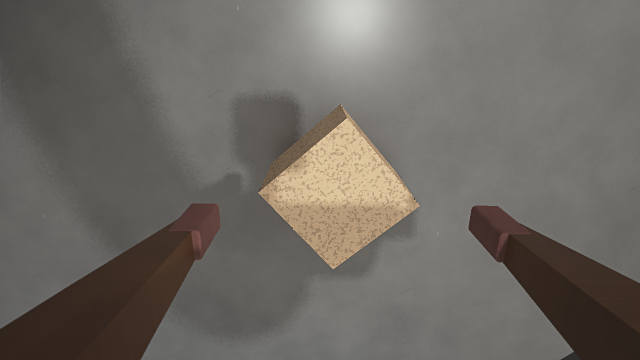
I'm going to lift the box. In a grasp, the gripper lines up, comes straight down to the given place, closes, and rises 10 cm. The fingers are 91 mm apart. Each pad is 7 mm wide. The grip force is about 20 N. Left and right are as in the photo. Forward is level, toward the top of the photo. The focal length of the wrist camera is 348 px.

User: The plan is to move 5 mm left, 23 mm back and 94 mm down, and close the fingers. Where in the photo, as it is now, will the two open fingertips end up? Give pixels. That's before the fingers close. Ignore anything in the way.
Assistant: [254, 186] and [396, 187]

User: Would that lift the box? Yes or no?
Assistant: No

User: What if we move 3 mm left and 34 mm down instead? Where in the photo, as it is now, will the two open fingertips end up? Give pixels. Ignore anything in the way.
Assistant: [233, 184] and [431, 186]

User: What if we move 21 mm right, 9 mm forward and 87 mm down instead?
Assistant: [293, 140] and [446, 141]
